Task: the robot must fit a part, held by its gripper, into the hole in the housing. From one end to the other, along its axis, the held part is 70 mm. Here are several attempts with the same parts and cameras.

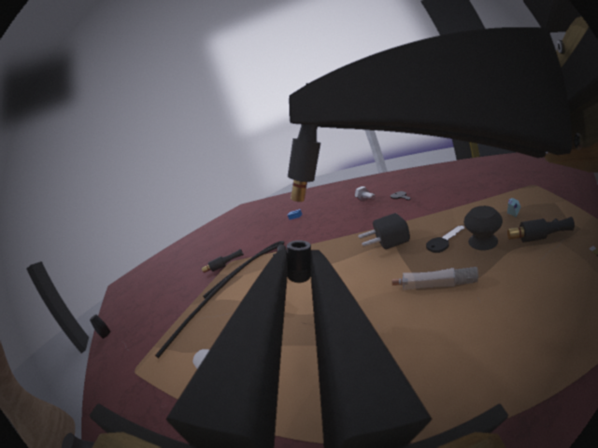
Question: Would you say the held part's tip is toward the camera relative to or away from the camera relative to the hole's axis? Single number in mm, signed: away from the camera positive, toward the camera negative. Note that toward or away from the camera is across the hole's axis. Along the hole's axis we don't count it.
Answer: 8

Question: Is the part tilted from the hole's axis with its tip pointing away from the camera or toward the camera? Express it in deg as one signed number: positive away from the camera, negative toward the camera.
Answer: 8

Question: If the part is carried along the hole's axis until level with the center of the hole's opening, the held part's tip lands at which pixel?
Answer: (297, 240)

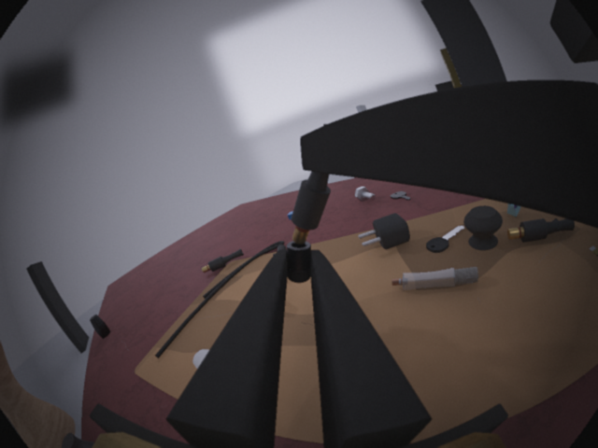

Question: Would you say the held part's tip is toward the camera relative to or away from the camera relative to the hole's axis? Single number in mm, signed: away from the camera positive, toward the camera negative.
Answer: 0

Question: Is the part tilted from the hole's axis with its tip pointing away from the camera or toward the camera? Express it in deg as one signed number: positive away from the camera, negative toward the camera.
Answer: 15

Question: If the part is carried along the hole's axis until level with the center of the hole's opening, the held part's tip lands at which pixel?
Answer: (298, 244)

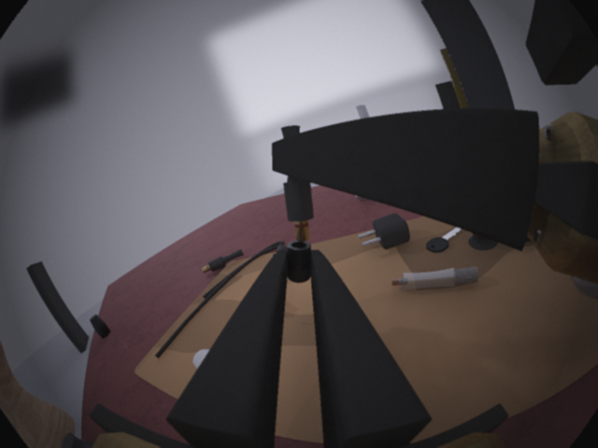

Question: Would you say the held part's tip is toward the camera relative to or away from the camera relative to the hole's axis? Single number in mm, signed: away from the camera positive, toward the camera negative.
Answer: 4

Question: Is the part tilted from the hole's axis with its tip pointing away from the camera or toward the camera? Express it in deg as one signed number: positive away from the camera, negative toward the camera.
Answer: -4

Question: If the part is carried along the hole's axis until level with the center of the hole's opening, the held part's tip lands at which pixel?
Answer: (303, 242)

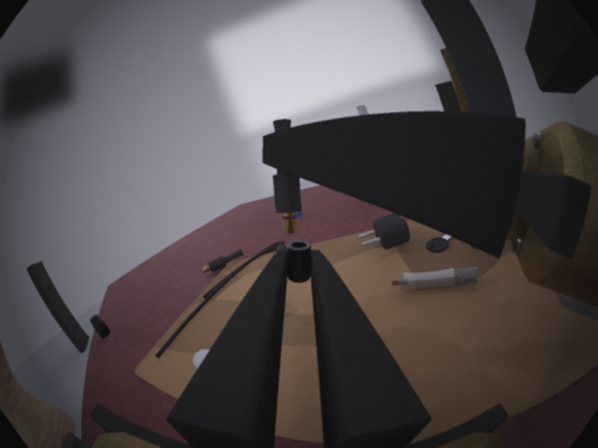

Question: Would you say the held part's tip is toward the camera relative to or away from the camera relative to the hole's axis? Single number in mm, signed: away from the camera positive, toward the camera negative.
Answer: 6

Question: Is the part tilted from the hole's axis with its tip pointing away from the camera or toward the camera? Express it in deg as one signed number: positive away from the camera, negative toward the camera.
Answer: -4

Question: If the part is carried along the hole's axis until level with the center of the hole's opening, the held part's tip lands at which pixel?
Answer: (290, 241)

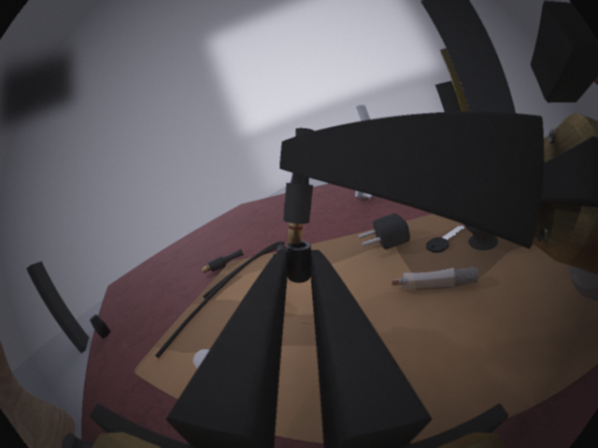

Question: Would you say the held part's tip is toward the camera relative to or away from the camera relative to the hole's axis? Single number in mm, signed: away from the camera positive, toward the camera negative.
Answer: 2

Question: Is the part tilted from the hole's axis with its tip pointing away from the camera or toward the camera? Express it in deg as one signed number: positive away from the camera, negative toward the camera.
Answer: -5

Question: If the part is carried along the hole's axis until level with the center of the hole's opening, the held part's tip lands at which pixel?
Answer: (294, 243)

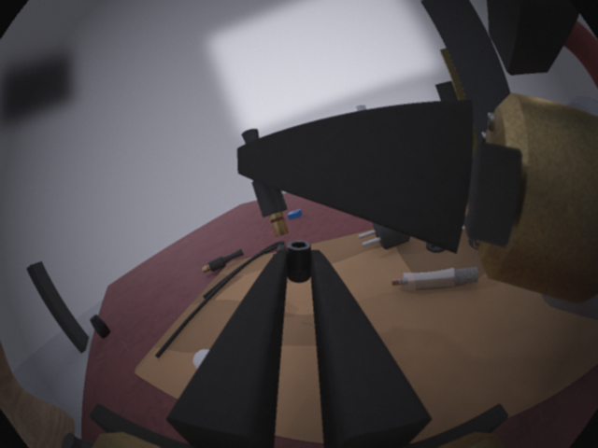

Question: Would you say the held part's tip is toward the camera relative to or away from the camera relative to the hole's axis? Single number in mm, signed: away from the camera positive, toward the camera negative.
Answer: 3

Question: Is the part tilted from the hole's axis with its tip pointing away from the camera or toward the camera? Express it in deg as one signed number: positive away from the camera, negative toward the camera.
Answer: -15

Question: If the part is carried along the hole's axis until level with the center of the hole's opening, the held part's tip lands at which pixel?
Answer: (282, 243)

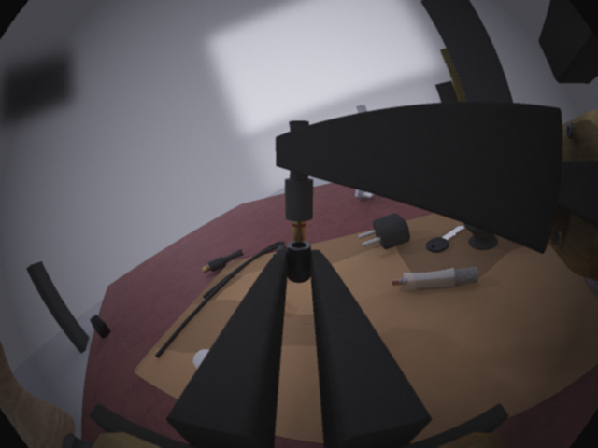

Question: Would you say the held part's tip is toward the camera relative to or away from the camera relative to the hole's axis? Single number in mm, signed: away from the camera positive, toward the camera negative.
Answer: 0

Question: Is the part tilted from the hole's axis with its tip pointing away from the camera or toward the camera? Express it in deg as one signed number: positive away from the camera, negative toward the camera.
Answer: 0

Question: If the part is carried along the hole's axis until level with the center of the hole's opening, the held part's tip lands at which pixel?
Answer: (298, 244)

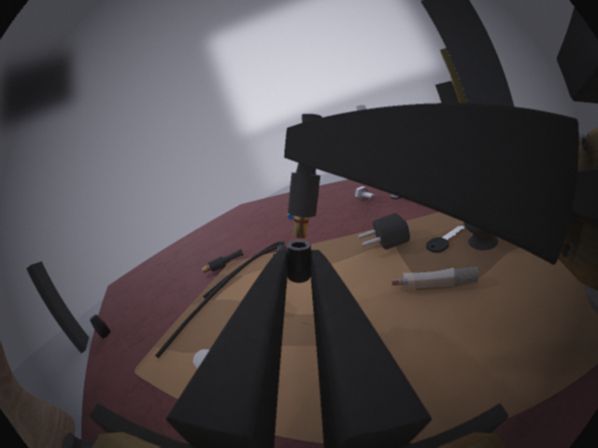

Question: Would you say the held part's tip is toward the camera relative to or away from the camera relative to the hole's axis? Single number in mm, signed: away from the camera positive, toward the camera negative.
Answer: -4

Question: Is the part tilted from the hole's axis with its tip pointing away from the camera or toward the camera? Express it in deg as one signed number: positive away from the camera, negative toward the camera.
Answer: -1

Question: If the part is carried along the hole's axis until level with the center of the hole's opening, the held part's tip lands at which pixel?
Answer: (299, 247)
